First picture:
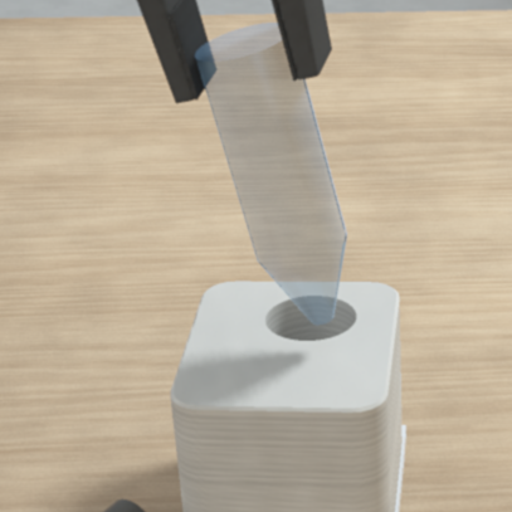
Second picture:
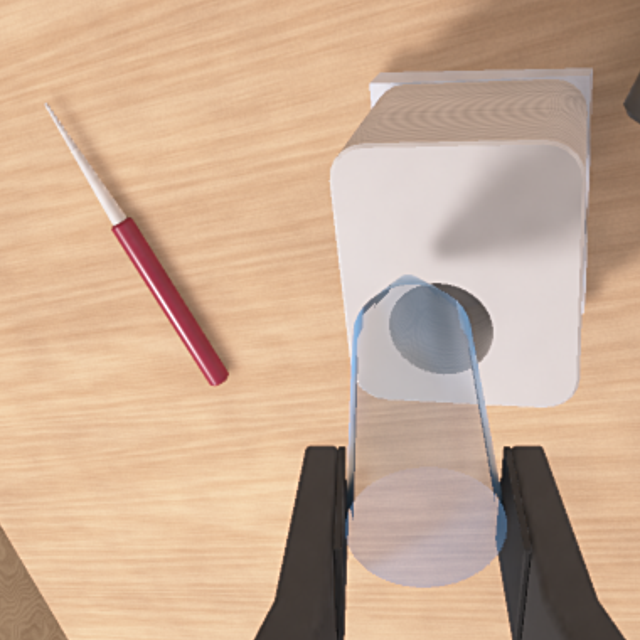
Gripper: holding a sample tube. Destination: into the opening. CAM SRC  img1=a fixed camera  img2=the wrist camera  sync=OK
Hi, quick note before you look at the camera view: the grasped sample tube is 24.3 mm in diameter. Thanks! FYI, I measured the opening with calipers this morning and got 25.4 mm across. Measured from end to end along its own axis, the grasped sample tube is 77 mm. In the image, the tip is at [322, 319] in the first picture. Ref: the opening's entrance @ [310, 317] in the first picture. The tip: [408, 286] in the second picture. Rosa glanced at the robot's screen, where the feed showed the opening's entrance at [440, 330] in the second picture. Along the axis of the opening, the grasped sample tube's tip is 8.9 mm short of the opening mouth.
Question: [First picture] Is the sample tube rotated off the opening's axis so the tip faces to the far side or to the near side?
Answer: near side
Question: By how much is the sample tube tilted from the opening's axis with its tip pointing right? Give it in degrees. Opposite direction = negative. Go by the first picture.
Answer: 11.7
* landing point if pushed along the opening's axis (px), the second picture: [414, 268]
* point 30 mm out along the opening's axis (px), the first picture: [305, 219]
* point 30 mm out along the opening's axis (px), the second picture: [420, 400]
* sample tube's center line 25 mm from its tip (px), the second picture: [412, 345]
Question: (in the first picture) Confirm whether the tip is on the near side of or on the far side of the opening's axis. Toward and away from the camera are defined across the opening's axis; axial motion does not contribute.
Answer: near side
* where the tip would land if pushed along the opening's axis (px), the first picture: [323, 348]
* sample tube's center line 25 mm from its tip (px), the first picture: [298, 234]
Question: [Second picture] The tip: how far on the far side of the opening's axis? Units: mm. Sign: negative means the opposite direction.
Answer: -13.7
